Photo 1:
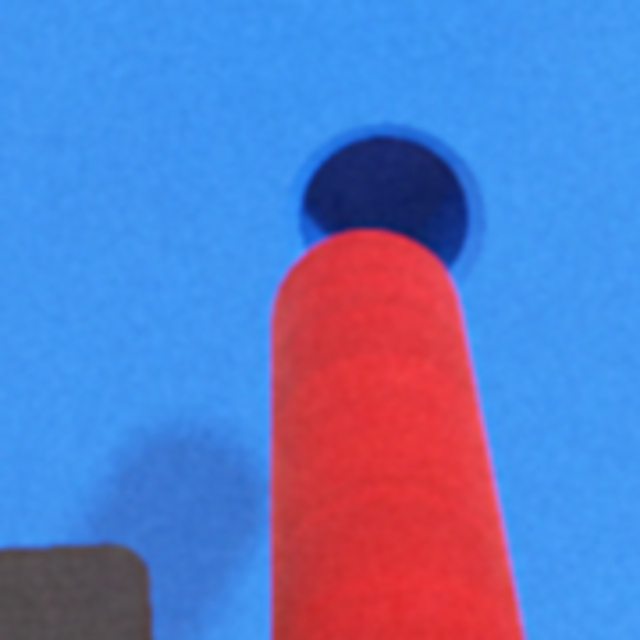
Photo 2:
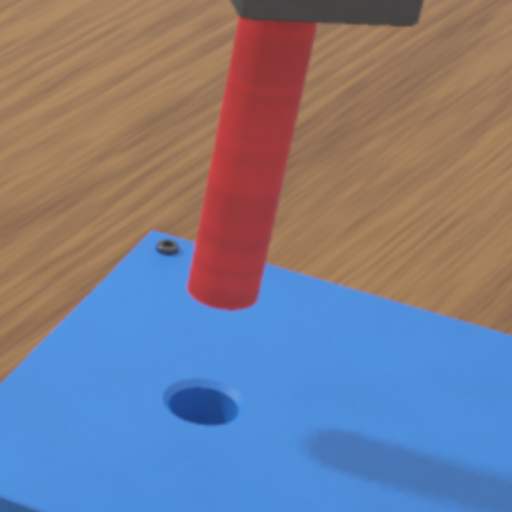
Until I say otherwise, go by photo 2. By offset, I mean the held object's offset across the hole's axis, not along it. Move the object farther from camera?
Yes

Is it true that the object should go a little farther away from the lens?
Yes

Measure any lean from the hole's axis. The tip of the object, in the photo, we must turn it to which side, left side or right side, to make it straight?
right

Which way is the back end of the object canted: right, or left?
It's canted right.

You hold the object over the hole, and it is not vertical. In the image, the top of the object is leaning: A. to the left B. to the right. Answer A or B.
B
